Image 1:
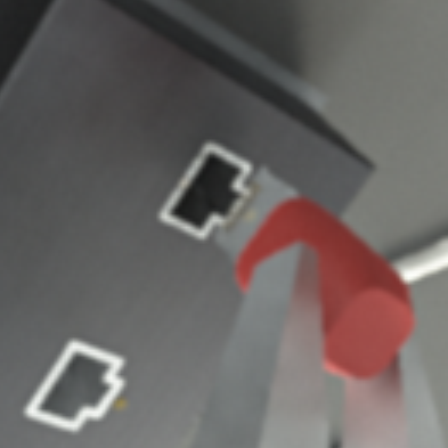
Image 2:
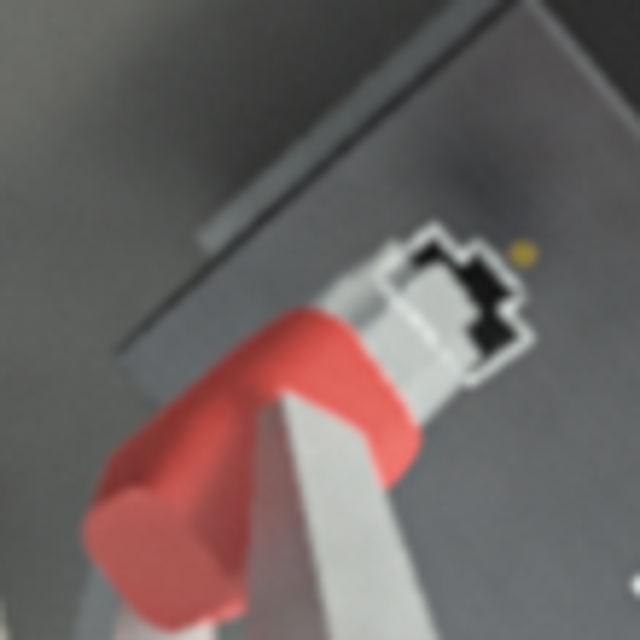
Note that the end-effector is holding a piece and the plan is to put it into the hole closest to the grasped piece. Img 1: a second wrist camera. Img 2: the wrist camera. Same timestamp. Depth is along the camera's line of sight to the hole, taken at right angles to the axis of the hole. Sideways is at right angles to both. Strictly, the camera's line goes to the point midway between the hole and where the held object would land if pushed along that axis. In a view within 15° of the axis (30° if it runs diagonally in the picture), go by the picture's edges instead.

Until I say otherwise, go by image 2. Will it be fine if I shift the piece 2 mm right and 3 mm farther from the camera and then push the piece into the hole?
No. Tilt the piece's rear end 5° right and 4° closer to the camera, pivoting on its tip. Roll it 4° counterclockwise, as seen from its rear end. Then make that move, and slide it straight in.
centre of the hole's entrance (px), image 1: (205, 191)
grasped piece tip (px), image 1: (253, 212)
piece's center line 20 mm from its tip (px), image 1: (307, 269)
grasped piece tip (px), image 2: (412, 316)
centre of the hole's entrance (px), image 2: (452, 306)
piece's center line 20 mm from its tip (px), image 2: (290, 432)
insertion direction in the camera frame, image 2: [0.42, -0.54, 0.73]
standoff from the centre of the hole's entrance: 10 mm
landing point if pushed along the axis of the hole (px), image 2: (452, 265)
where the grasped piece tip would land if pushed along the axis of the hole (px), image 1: (229, 183)
